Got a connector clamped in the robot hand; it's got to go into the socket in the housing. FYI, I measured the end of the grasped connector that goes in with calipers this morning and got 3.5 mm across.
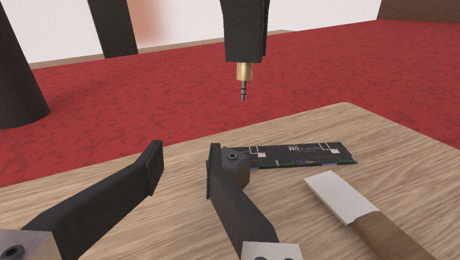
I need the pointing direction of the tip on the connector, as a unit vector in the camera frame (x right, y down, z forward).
[-0.02, 0.93, 0.37]
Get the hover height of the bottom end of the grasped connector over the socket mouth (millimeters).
44.0 mm
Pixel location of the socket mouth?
(232, 155)
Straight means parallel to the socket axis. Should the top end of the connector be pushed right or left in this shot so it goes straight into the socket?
Left.
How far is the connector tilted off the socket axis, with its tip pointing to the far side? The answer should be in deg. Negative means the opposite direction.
-9
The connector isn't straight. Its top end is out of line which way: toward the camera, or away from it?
away
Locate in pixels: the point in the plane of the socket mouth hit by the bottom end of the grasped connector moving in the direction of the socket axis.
(242, 154)
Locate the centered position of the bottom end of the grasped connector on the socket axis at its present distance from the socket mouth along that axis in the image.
(231, 101)
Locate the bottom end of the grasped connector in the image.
(243, 100)
